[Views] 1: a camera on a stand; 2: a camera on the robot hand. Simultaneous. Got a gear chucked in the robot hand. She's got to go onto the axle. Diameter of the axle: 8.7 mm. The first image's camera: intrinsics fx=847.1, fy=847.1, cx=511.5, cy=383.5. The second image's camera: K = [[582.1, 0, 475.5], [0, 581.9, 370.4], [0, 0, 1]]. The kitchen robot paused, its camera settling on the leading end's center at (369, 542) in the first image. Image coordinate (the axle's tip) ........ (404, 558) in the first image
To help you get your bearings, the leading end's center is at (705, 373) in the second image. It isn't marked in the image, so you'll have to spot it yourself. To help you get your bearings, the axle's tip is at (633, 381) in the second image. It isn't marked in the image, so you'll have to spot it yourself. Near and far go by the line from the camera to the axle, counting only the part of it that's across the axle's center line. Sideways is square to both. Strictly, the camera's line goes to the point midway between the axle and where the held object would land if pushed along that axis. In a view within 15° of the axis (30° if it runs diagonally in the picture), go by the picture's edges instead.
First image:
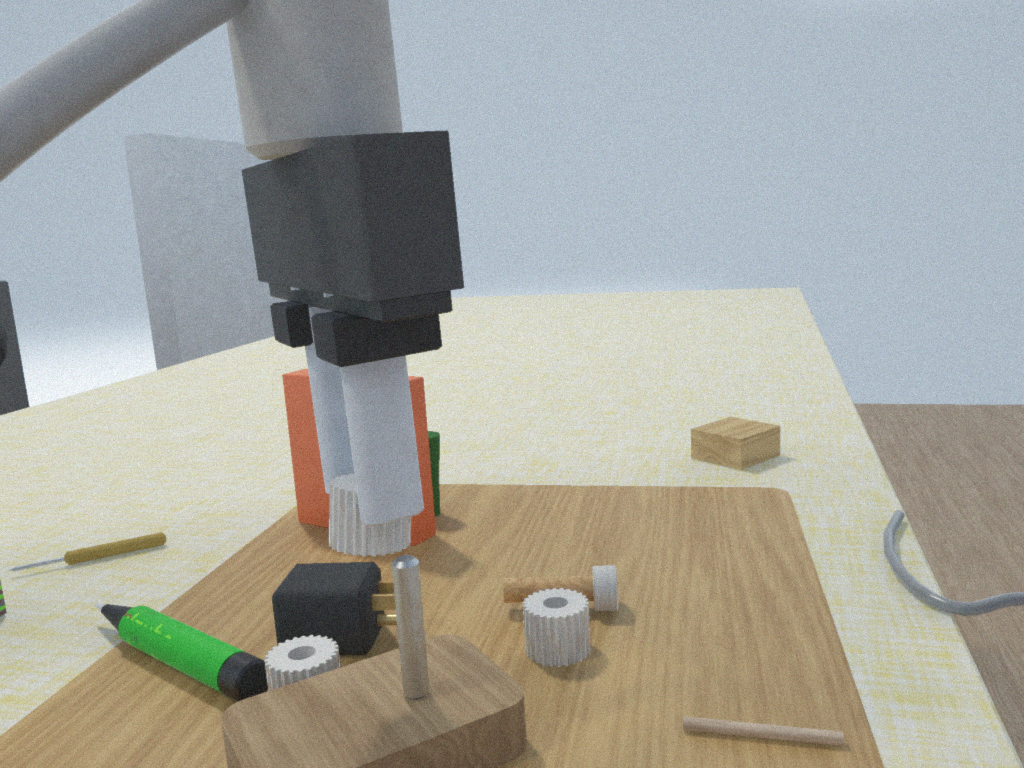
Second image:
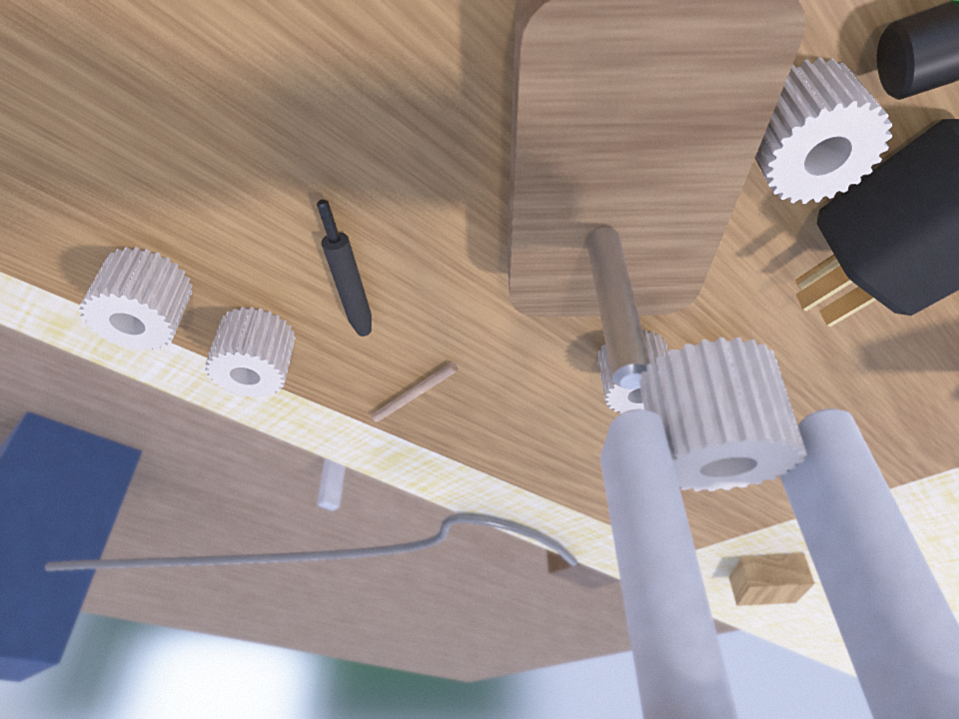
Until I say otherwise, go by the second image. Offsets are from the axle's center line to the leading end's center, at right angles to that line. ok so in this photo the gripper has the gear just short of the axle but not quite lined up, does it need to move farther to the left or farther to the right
farther to the left

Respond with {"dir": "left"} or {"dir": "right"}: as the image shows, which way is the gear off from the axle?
{"dir": "right"}

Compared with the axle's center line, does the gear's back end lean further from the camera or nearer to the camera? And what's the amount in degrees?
further, 6°

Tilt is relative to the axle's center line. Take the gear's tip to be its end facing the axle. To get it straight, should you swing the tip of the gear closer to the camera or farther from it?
farther
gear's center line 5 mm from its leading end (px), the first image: (370, 527)
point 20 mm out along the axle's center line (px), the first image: (399, 498)
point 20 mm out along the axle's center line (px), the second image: (651, 463)
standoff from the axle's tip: 2.9 mm
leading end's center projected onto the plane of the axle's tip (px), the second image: (701, 362)
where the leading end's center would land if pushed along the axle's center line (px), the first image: (370, 551)
